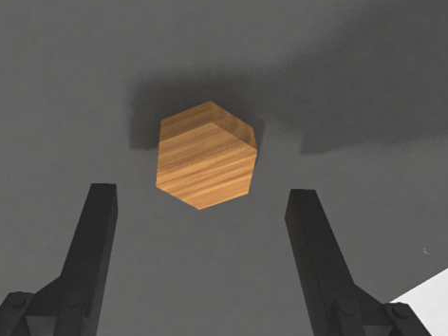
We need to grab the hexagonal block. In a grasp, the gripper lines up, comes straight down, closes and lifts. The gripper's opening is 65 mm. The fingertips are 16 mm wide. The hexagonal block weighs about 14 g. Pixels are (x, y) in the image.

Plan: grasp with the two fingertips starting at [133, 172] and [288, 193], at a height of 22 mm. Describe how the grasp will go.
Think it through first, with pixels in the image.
Way in: clear.
Between the pads: nothing. They close 5 mm short of it.
Answer: The fingers miss it, and close on air.
